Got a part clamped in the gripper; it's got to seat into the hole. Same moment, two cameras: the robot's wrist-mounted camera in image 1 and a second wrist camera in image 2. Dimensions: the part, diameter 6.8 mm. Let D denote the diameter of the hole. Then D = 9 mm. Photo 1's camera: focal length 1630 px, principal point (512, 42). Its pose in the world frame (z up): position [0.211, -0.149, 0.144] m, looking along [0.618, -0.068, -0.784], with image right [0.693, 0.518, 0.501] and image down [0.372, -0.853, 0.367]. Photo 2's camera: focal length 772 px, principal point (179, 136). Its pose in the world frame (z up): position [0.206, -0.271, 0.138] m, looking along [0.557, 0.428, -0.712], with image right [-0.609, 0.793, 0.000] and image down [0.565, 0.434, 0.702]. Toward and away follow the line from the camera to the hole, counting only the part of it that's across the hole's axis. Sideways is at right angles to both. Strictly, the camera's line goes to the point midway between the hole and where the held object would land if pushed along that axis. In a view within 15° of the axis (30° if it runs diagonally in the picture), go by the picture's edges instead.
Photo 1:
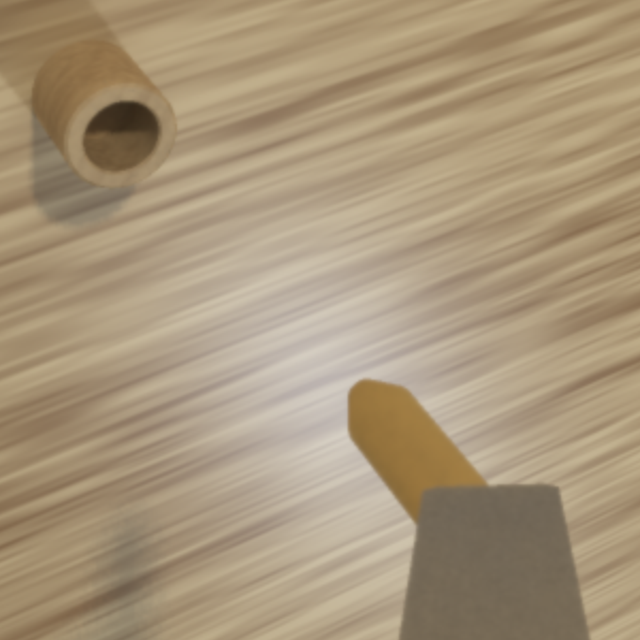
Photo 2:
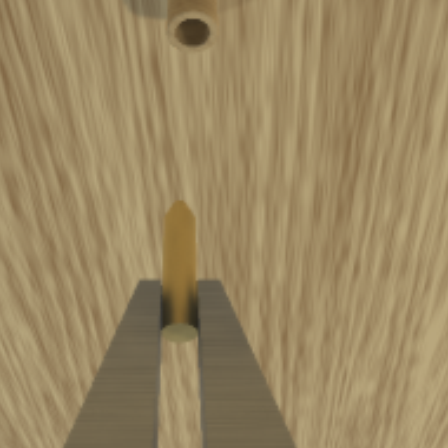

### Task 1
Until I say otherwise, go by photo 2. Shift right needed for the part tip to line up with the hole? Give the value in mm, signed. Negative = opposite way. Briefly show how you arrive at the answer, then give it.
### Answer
Leading end at (179, 205), hole at (192, 33)
Gap along the axis ≈ 53.3 mm
Pushed straight in, it lands at (179, 49)
Its miss has a component of 12.9 px left
Scale that way ≈ 3.84 px/mm
Offset = 12.9 / 3.84 = 3.4 mm
Answer: 3.4
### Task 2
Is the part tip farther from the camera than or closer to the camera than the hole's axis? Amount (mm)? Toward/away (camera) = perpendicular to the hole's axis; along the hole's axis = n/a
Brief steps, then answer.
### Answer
Photo 2: leading end at (179, 205), hole at (192, 33)
Photo 1: leading end at (362, 392), hole at (122, 137)
Let g be the gap along the axis, d the offset away from photo 2's camera, and s the offset to the right in photo 2
s ≈ -3.4 mm
In photo 2 it looks 36.2 mm out along the axis: 0.6 g + 0.8 d + 0.01 s = 36.2
In photo 1 it looks 3.3 mm across the axis (right is positive): 0.91 d + 0.42 s = 3.3
Solving: g = 53.5 mm, d = 5.2 mm
Answer: farther, 5.2 mm
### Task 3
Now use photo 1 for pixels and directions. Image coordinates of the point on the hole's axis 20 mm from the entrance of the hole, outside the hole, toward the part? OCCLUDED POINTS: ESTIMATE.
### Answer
(181, 215)
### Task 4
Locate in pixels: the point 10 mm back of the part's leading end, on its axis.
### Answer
(411, 453)
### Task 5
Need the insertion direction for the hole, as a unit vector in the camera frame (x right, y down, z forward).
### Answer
[-0.50, -0.37, 0.78]
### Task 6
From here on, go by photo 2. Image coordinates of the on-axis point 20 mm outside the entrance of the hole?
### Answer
(193, 84)
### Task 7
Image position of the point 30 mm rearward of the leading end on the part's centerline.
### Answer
(179, 328)
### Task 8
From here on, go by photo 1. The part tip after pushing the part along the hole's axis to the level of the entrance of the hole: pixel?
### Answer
(168, 151)
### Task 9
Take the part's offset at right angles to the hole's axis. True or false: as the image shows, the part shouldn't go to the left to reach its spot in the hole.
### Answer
False
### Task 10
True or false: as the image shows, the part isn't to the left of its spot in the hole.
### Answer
True
